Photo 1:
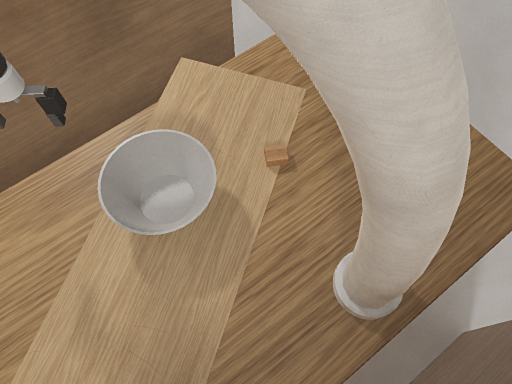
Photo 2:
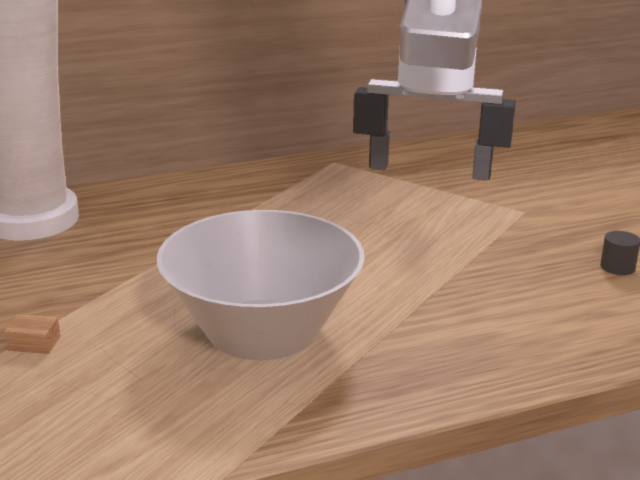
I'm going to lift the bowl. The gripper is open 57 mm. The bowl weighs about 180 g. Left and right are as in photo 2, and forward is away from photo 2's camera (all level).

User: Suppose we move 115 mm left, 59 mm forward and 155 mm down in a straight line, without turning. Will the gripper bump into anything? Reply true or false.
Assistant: true
